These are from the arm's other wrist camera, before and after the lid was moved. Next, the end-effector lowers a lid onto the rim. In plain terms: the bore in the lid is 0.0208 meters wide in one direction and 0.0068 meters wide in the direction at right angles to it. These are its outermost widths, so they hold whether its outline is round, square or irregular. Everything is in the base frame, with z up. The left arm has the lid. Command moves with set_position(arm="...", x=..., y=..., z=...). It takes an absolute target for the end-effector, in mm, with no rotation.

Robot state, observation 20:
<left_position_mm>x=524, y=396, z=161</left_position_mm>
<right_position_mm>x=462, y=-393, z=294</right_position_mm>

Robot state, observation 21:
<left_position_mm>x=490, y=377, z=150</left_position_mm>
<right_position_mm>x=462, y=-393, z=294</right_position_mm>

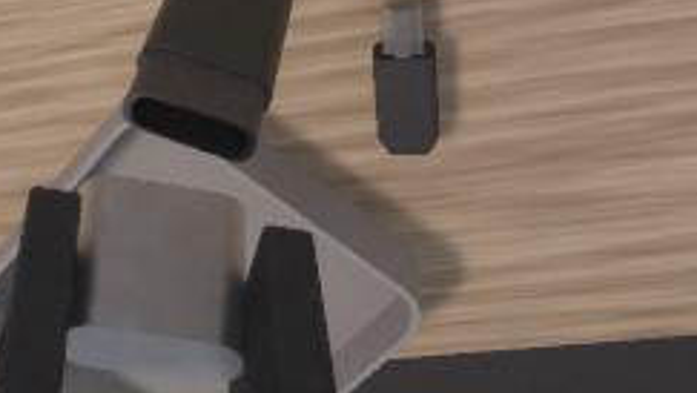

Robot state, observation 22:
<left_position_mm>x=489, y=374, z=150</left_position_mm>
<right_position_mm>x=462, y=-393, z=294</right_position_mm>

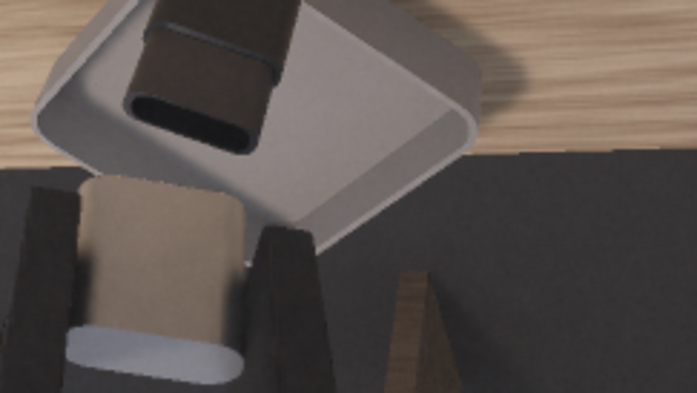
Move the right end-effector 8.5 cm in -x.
set_position(arm="right", x=377, y=-393, z=294)

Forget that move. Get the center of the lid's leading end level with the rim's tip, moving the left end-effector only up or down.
set_position(arm="left", x=489, y=374, z=141)
